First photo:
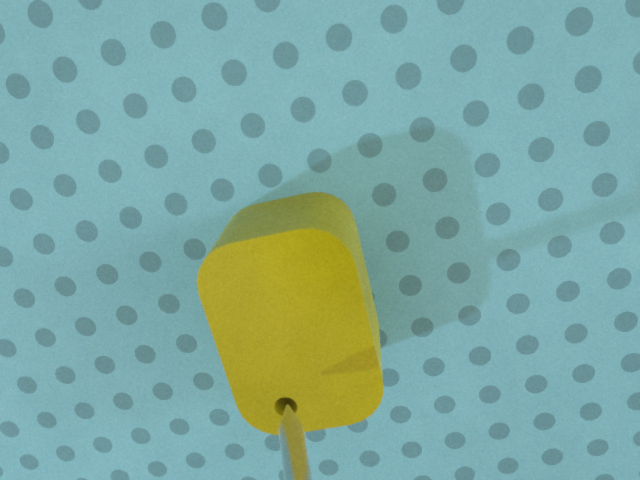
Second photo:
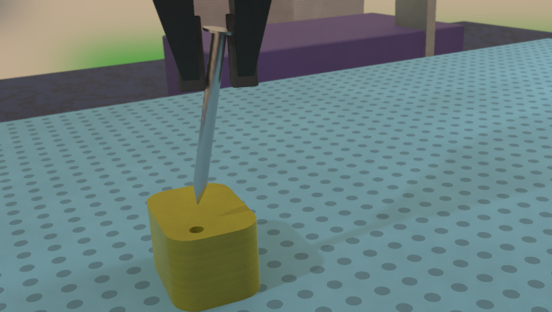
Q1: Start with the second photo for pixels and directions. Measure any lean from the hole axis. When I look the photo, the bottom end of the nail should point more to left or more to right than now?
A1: right
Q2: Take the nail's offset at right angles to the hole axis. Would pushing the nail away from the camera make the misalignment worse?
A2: Yes
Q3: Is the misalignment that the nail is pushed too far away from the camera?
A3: Yes
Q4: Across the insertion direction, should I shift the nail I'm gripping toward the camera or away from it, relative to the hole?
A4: I should shift it toward the camera.
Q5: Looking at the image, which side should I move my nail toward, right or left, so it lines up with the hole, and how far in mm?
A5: Left, 1.5 mm
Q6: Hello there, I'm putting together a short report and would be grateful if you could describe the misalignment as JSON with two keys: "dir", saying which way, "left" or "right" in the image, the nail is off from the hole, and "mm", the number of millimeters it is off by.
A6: {"dir": "right", "mm": 1.5}
